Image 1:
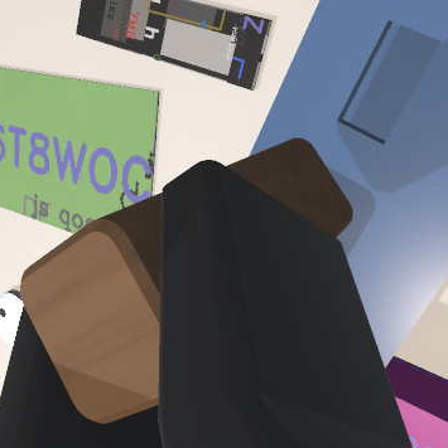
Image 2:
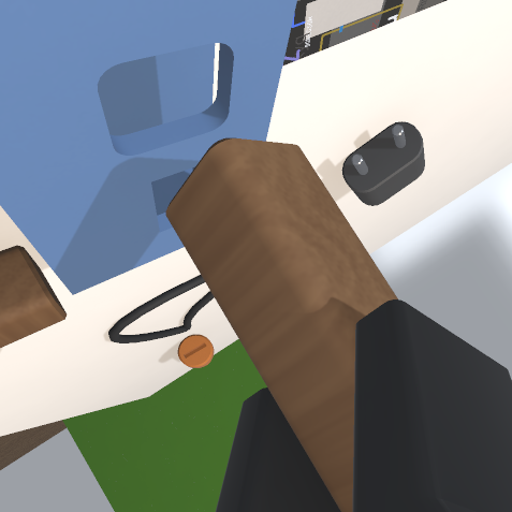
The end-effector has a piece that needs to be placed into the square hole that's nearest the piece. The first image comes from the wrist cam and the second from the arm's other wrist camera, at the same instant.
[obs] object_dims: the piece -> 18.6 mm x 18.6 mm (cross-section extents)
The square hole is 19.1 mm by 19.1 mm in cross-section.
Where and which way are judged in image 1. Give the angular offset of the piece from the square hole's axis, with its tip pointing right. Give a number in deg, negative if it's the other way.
-1
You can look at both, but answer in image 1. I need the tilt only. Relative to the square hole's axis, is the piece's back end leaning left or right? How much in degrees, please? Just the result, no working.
1° right
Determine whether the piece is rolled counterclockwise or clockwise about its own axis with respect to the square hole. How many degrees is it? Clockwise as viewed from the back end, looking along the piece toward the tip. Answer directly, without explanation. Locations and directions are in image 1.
30° clockwise
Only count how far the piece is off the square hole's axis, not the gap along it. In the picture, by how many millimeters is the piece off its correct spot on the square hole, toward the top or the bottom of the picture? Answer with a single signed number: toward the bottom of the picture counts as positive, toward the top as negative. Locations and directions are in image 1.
-5.5 mm
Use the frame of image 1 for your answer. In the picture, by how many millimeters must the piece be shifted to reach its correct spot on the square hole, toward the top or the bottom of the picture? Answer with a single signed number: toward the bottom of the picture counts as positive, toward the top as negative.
+5.5 mm
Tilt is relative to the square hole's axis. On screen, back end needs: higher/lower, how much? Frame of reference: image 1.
Higher, 2°
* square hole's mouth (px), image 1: (317, 211)
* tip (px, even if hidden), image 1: (292, 196)
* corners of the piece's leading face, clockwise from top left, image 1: (236, 179), (303, 137), (354, 216), (281, 252)
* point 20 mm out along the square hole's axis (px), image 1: (280, 237)
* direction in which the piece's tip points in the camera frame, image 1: [0.54, -0.16, 0.83]
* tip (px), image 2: (232, 176)
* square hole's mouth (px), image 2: (172, 103)
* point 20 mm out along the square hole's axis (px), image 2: (243, 213)
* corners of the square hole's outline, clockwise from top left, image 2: (91, 69), (235, 38), (227, 126), (117, 161)
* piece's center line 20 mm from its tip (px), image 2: (298, 282)
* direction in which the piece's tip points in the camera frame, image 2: [-0.54, -0.84, 0.12]
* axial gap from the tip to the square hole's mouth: 11.8 mm
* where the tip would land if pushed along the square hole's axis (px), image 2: (194, 117)
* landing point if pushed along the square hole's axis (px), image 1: (313, 184)
